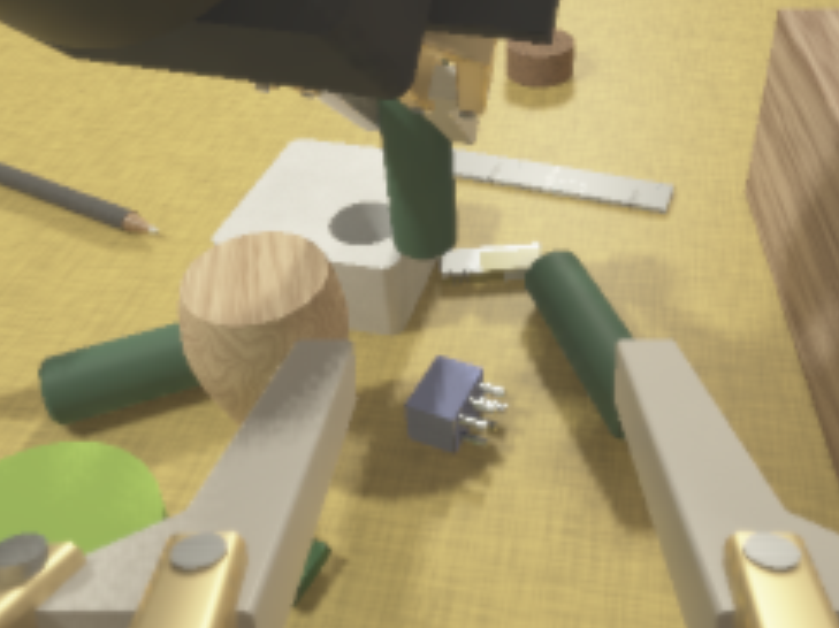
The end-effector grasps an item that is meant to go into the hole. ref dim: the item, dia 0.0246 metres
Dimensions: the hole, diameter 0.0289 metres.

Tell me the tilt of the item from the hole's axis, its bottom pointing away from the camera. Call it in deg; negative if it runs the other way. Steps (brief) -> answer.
If it were straight, the item would be seen about 52° from end-on
It's seen about 52° from end-on
Its top leans 52 - 52 = 0°
Answer: 0

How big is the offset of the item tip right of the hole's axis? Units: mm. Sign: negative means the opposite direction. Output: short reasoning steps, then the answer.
Bottom at [425, 243], hole at [365, 222]
Gap along the axis ≈ 2.3 mm
Pushed straight in, it lands at [426, 247]
Its miss has a component of 57.8 px right
Scale that way ≈ 2.61 px/mm
Offset = 57.8 / 2.61 = 22.1 mm
Answer: 22.1

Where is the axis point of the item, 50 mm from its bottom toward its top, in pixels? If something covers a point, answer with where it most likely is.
[415, 128]

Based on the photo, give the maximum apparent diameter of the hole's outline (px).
74 px

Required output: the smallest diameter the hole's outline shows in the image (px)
43 px

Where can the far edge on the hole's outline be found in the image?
[363, 202]

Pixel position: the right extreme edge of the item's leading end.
[452, 239]

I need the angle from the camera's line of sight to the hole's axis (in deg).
54°
